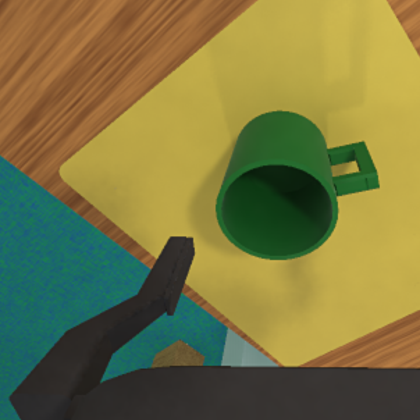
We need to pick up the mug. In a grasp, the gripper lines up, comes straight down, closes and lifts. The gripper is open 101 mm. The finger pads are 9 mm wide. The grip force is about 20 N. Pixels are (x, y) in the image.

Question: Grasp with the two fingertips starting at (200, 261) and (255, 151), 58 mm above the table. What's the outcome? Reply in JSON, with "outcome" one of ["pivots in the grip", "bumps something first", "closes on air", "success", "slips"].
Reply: {"outcome": "bumps something first"}
